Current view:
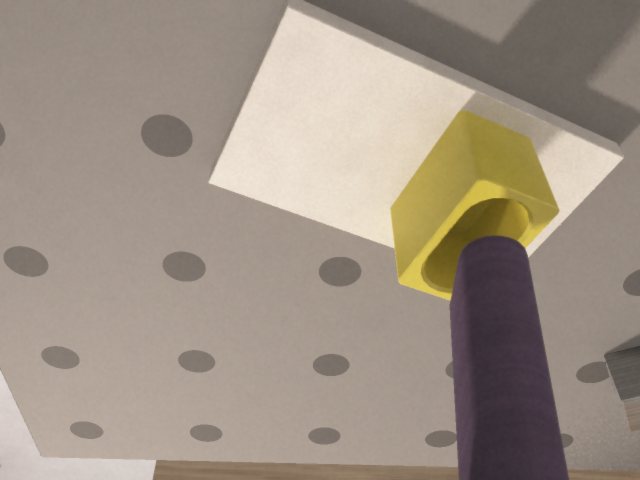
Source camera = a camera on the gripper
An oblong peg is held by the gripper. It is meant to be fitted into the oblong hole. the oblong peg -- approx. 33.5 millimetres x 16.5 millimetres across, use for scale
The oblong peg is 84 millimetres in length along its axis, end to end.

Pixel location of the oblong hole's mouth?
(475, 248)
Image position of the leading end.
(486, 284)
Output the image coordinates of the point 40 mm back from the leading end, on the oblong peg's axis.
(502, 422)
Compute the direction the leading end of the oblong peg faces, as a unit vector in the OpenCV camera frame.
[0.10, -0.67, 0.74]
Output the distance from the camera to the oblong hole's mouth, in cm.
18.7 cm
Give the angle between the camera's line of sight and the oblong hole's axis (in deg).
45°
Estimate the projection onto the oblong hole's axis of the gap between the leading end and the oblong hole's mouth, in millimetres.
16 mm
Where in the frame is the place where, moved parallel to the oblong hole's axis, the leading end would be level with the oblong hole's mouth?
(476, 241)
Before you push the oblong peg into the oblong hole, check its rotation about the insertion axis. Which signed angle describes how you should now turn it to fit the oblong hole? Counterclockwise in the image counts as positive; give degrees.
-25°
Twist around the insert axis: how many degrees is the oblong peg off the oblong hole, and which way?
25°, counterclockwise
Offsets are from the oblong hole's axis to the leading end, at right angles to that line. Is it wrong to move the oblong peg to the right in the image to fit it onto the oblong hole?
Yes
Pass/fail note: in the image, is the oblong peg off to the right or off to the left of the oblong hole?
Off to the right
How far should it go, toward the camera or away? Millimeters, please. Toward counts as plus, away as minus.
-2 mm
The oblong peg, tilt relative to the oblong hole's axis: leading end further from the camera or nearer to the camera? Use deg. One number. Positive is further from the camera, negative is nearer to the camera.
3
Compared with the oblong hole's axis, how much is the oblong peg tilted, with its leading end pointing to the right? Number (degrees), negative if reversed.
5
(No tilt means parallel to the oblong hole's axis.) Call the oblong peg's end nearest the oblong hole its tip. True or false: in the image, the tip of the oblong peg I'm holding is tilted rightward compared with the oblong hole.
True
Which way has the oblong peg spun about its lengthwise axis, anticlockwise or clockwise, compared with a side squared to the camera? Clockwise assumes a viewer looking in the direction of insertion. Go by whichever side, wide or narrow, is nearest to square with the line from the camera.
Clockwise
